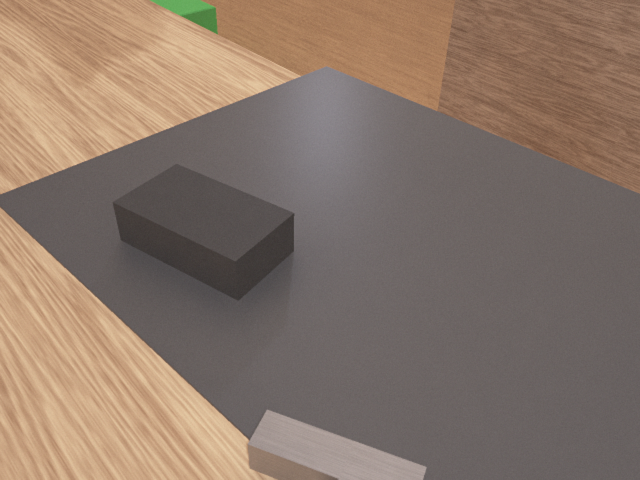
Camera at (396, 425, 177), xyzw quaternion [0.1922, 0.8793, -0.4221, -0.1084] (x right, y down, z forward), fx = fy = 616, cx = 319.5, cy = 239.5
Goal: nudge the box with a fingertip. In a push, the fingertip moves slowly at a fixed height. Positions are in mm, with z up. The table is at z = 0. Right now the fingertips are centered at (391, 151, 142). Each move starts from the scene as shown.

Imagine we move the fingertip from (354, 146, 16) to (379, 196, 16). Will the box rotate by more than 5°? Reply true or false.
true

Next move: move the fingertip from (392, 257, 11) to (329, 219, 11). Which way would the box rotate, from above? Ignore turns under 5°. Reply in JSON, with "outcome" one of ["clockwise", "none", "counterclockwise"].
{"outcome": "counterclockwise"}

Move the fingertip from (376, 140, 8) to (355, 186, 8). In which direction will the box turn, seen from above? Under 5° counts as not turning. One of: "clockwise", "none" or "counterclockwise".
none

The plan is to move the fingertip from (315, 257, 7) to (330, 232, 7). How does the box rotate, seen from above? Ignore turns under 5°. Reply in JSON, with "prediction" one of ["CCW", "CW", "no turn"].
{"prediction": "no turn"}

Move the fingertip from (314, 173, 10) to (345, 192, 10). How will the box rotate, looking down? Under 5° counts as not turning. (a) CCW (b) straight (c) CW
a

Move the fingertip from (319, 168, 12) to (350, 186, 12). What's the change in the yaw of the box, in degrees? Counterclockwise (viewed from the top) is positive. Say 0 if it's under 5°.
19

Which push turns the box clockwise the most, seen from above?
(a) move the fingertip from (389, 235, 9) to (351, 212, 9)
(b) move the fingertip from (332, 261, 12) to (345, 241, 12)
(b)

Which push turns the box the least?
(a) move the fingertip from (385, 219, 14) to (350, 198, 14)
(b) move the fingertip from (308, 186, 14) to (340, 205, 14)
(b)

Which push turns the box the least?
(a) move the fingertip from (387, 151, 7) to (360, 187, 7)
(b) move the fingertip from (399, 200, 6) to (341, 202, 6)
(a)
